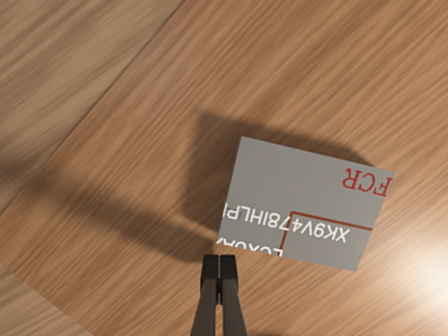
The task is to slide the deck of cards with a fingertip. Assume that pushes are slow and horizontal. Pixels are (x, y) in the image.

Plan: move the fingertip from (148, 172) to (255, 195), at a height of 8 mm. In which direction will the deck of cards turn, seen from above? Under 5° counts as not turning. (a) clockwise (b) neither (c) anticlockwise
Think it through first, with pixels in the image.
In the image, it goes mostly right.
The center of mass is at (298, 205).
The push's line passes through the center of mass.
Pushing right, through the center of mass, slides it with almost no turn.
Answer: b
